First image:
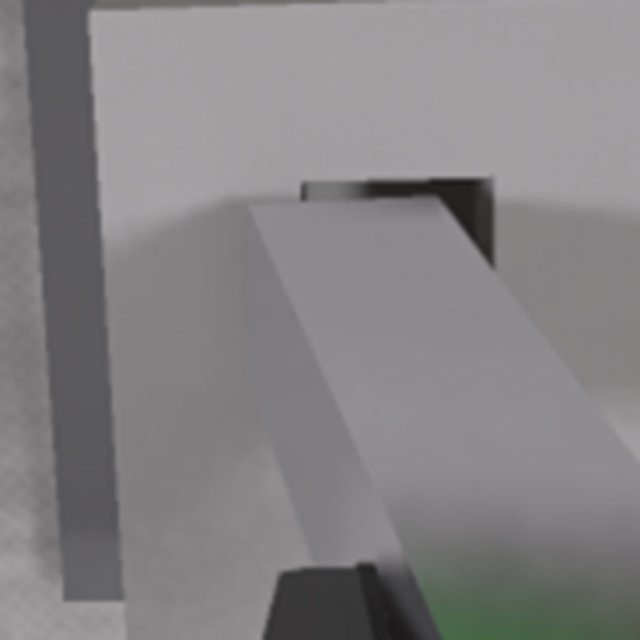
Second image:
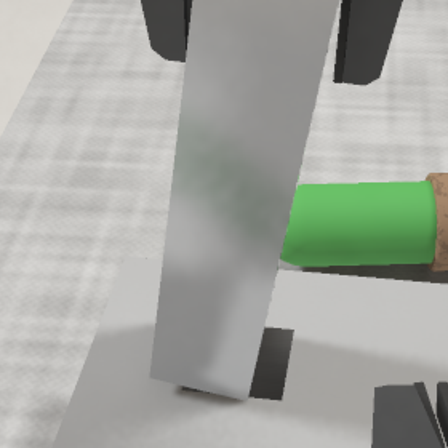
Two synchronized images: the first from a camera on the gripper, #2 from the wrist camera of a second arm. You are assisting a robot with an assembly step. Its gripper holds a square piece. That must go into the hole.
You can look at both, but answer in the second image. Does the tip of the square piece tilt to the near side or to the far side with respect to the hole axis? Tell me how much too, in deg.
far side, 5°
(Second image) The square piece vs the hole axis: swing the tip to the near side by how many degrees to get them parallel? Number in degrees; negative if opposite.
+5
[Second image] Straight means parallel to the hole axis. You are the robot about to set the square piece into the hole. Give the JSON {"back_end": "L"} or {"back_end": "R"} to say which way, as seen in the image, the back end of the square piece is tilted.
{"back_end": "R"}
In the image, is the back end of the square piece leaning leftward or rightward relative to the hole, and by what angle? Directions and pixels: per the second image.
Rightward, 9°
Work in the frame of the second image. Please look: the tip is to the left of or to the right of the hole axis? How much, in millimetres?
left, 4.8 mm
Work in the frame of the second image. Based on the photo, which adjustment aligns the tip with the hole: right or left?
right
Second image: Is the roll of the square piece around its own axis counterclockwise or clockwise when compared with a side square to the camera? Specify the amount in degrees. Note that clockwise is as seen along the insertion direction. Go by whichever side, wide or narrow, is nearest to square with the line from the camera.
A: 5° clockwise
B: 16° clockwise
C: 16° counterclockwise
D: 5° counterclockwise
A
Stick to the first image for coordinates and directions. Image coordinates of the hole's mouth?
[398, 271]
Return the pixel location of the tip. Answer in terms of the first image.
[341, 290]
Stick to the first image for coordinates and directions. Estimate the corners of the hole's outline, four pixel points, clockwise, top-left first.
[300, 181], [494, 176], [494, 358], [305, 362]
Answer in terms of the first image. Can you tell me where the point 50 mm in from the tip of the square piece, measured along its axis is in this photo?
[495, 580]
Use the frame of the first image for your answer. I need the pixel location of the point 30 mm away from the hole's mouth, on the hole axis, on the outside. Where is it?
[414, 394]
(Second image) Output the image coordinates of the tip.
[208, 352]
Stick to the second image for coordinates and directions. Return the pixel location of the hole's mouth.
[239, 359]
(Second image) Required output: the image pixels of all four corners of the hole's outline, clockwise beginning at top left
[200, 320], [294, 329], [282, 400], [181, 390]
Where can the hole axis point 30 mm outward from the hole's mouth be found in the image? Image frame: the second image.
[234, 209]
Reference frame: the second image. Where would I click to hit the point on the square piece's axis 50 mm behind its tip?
[253, 95]
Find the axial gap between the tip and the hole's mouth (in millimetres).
1.9 mm
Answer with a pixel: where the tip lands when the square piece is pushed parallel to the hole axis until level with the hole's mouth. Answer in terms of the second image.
[209, 360]
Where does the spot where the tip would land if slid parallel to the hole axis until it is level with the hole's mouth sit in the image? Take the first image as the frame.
[341, 283]
